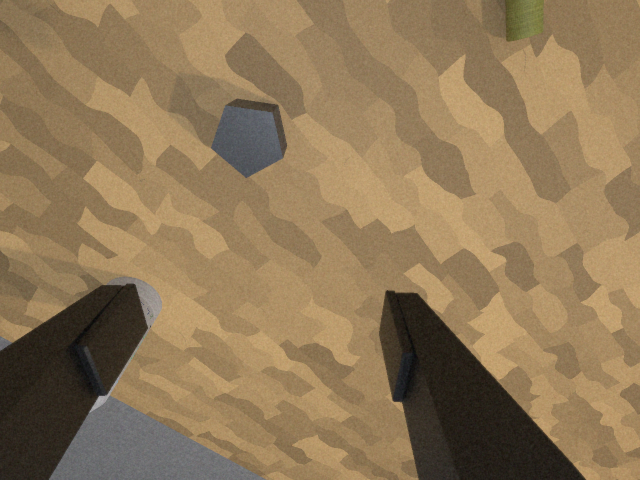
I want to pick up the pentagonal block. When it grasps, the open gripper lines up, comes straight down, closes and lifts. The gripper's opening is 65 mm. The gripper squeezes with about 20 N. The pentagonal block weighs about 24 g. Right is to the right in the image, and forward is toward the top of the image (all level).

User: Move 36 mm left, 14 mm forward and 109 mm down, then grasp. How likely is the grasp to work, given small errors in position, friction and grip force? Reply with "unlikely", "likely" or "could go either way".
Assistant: unlikely
